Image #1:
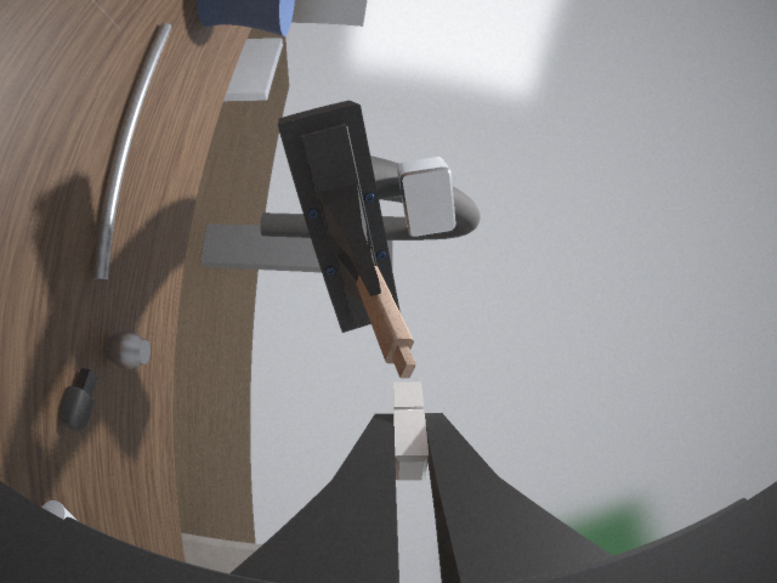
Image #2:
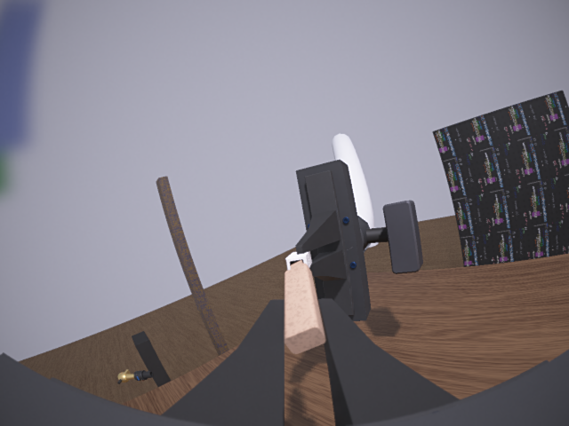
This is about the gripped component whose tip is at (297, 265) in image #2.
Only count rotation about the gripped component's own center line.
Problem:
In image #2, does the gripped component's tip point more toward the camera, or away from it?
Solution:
away
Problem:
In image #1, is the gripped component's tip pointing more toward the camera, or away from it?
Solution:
toward
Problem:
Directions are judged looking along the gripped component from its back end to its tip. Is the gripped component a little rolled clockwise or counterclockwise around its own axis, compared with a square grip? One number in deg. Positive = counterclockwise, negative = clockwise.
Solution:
27.6
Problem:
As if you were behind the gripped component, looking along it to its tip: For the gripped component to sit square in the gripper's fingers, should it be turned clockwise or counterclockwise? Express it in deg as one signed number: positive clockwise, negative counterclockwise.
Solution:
27.6
